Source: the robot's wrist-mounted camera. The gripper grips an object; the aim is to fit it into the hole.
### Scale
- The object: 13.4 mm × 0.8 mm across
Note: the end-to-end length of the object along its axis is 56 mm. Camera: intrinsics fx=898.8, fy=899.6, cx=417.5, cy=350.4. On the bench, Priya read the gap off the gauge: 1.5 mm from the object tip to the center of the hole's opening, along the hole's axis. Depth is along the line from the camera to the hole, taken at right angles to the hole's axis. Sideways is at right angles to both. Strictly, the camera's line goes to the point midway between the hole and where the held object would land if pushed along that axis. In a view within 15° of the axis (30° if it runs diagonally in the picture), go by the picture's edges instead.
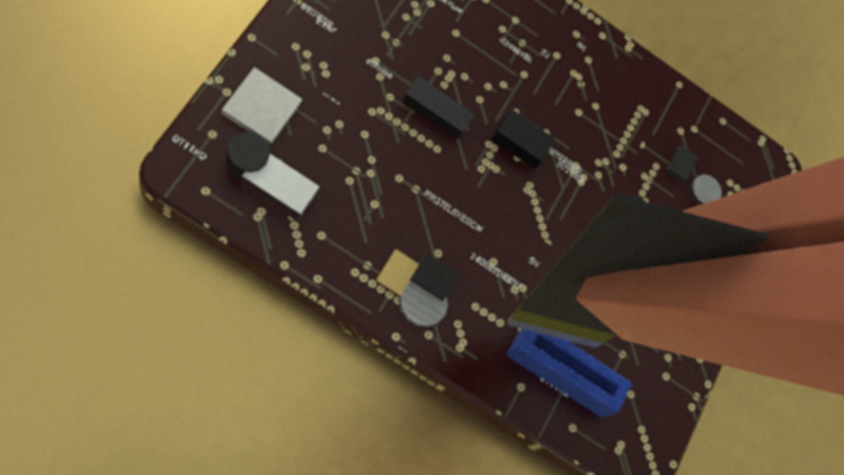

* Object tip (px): [551, 333]
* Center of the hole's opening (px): [577, 365]
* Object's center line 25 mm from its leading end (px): [595, 296]
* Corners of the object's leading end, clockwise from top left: [508, 319], [596, 342], [595, 347], [506, 324]
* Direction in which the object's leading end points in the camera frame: [-0.06, 0.16, 0.99]
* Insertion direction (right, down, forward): [-0.28, 0.24, 0.93]
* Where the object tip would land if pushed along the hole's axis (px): [547, 336]
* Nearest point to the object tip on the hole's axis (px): [581, 362]
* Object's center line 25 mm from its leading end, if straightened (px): [639, 280]
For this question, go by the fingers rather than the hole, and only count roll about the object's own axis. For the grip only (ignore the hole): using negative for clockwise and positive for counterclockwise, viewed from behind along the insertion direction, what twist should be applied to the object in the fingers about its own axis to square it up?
-16°
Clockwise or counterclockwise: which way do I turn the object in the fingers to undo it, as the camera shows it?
clockwise
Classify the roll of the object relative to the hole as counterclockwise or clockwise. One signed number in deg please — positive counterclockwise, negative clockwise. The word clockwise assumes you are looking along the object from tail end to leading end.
16
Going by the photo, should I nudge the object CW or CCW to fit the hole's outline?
Nudge it 16° CW.
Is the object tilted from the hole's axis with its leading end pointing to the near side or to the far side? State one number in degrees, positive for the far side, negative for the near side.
14
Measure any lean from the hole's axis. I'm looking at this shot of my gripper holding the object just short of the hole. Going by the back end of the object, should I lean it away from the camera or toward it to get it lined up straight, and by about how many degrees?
Away from the camera, 14°
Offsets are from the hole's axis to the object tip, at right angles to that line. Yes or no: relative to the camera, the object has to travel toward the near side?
No
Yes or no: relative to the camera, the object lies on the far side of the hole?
No
